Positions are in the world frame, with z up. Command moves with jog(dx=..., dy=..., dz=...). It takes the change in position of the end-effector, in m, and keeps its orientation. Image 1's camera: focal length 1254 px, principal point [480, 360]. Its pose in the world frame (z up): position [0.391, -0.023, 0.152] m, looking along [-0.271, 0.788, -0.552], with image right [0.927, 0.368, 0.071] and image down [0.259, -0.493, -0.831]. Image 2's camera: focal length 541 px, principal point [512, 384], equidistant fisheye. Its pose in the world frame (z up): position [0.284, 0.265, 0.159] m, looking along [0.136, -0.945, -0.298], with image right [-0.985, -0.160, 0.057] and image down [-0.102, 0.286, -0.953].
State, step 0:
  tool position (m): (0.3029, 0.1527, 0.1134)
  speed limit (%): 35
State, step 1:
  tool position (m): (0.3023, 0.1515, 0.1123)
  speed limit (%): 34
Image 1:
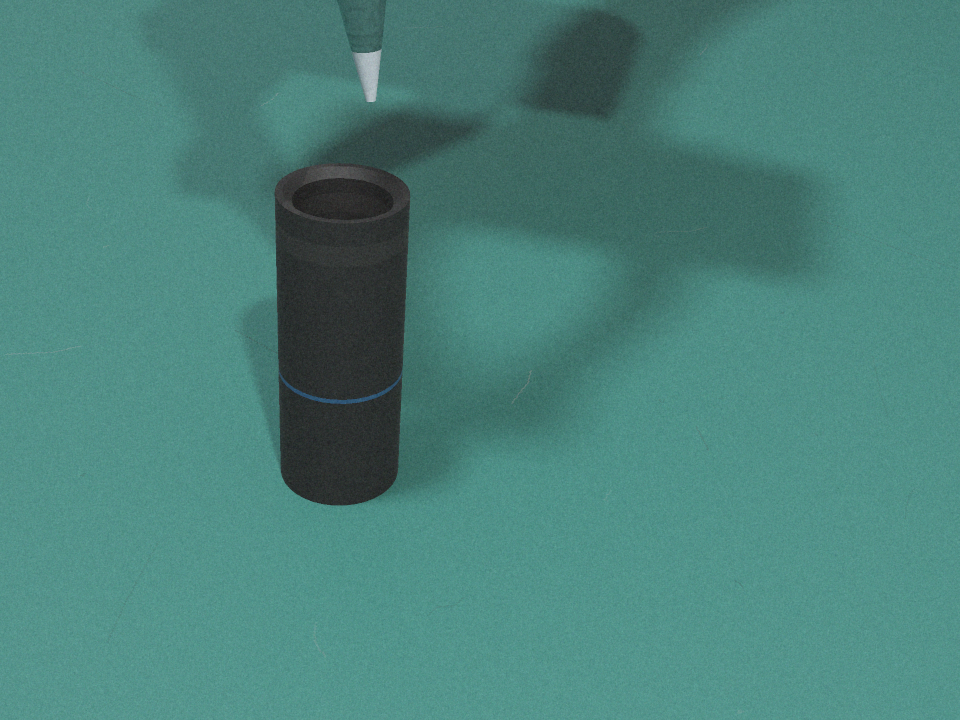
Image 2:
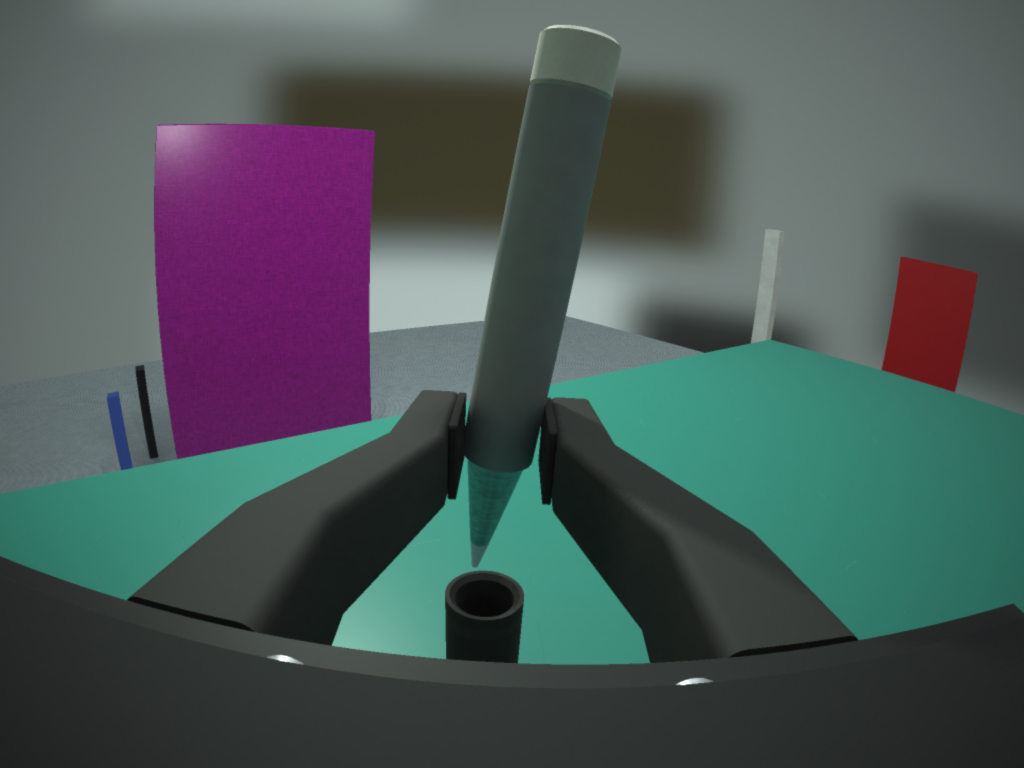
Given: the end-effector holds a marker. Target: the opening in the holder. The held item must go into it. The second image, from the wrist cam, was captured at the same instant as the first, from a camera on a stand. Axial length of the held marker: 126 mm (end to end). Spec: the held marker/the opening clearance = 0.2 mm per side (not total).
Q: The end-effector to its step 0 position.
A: jog(dx=0.0006, dy=0.0012, dz=0.0011)

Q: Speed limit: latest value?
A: 34%
